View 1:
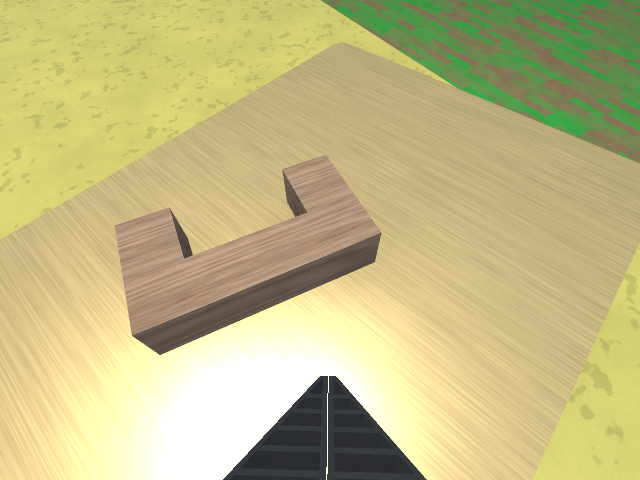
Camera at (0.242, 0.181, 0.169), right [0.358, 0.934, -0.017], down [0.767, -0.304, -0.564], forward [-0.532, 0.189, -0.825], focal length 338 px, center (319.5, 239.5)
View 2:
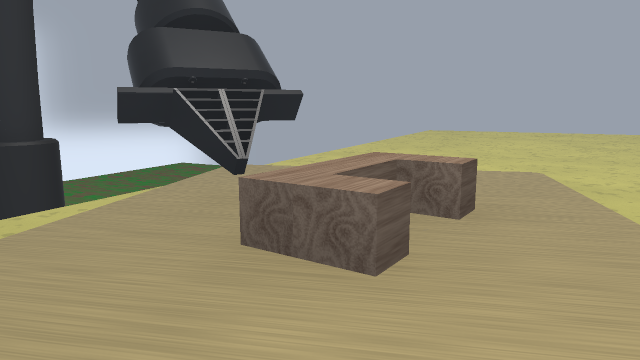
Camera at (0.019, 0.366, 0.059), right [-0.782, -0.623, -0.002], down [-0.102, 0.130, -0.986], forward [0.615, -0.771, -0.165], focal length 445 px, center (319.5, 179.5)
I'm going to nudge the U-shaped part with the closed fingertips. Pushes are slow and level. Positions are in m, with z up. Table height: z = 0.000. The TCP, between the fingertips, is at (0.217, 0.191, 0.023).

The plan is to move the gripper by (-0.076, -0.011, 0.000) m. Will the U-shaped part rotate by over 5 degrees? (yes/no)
no

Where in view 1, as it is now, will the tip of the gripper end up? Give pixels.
(252, 250)

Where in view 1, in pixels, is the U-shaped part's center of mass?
(254, 253)

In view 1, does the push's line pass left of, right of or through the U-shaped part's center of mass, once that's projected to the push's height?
Through it

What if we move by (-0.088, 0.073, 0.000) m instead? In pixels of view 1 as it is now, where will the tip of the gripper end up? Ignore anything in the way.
(389, 189)

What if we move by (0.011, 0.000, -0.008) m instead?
(338, 421)
